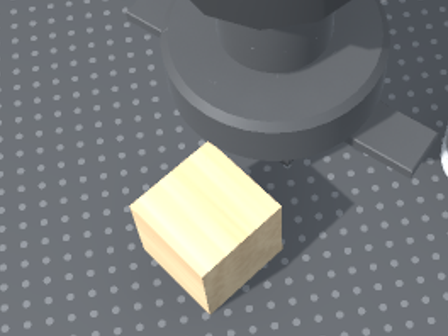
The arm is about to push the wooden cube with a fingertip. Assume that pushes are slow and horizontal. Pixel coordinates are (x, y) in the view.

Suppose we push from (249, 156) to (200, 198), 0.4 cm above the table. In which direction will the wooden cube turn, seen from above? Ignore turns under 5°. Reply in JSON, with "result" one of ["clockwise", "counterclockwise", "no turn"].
{"result": "counterclockwise"}
